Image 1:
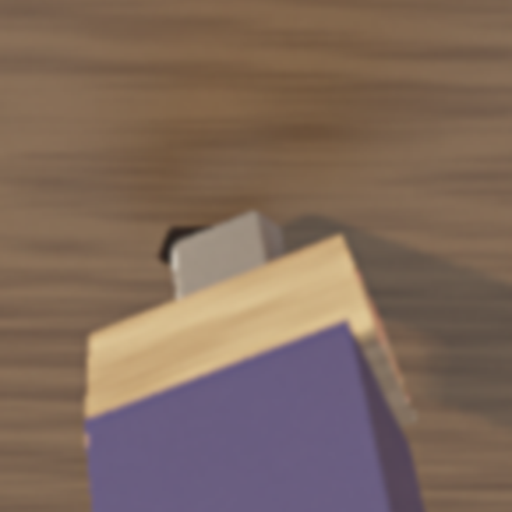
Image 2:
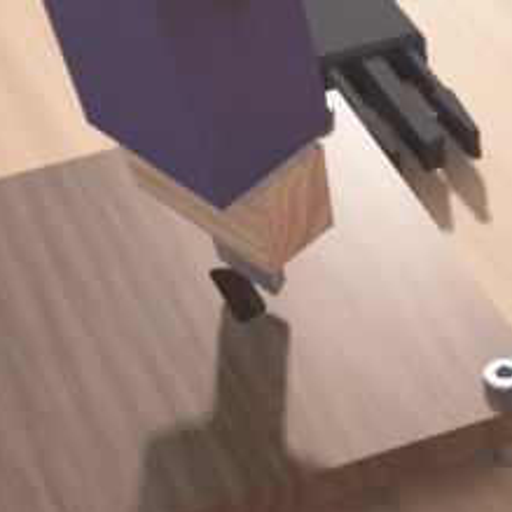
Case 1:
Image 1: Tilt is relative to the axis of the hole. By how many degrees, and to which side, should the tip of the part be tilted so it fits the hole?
8° to the right

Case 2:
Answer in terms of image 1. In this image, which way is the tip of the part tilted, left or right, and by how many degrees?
Left, 8 degrees

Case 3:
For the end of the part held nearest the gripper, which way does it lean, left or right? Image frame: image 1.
right

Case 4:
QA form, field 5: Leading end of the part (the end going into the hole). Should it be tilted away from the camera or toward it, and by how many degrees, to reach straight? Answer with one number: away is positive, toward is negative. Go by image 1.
7°

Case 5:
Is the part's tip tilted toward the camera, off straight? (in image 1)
Yes.

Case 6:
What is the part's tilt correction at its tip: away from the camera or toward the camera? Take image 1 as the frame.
The tip needs 7° away from the camera.

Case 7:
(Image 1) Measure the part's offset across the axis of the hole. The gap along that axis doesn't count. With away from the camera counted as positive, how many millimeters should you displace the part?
2.7 mm

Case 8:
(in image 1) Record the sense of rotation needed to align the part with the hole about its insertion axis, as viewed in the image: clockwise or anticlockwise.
clockwise
